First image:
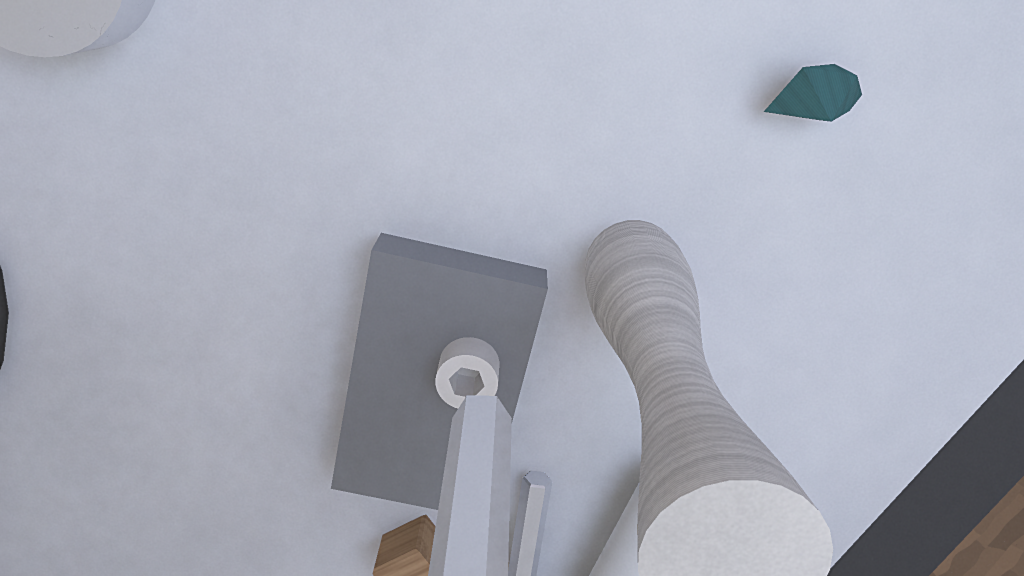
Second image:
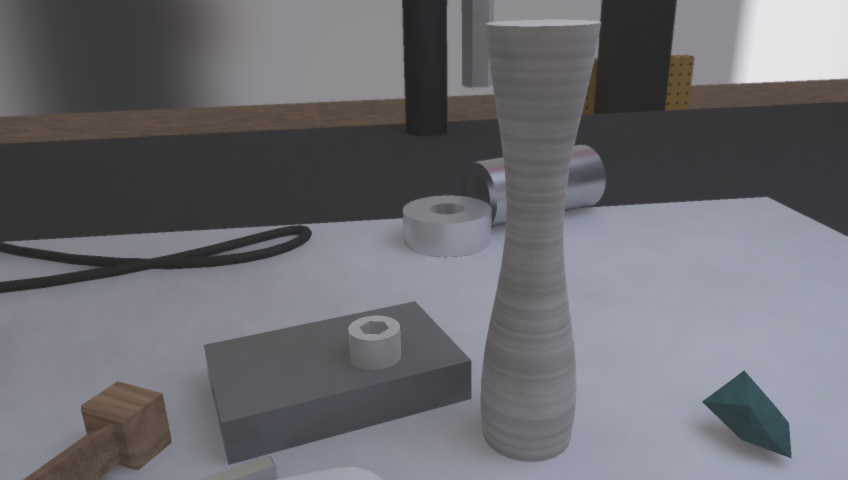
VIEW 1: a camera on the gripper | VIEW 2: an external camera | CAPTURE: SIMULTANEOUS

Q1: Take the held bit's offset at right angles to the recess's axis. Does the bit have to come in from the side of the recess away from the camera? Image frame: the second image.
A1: Yes

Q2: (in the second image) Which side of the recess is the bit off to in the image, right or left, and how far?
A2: Right, 35 mm

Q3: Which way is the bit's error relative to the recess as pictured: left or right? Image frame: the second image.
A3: Right

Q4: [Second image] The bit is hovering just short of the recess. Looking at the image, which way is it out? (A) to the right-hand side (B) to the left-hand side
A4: A
